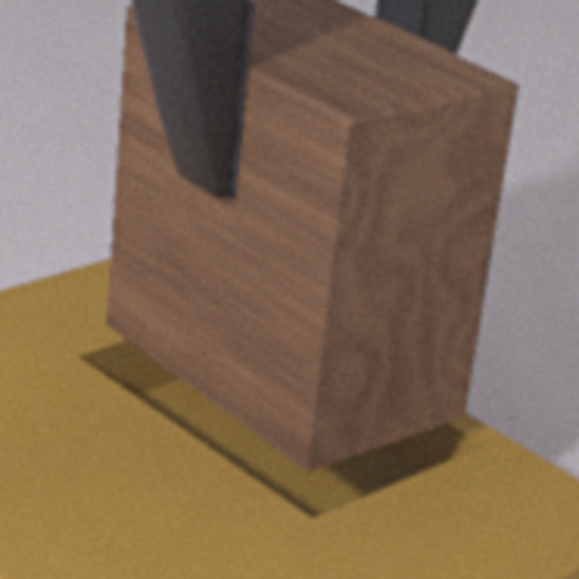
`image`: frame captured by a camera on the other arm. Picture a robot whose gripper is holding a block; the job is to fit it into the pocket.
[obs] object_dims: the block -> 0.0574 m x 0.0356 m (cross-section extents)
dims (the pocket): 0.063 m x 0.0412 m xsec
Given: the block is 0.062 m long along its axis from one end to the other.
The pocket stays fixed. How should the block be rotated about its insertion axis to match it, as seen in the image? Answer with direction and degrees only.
counterclockwise 3.0 degrees

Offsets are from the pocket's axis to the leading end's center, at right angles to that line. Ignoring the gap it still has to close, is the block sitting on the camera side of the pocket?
No

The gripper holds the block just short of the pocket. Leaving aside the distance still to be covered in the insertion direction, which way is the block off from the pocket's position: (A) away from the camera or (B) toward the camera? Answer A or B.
A

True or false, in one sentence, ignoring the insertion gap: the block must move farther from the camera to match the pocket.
False, it must not move farther from the camera.
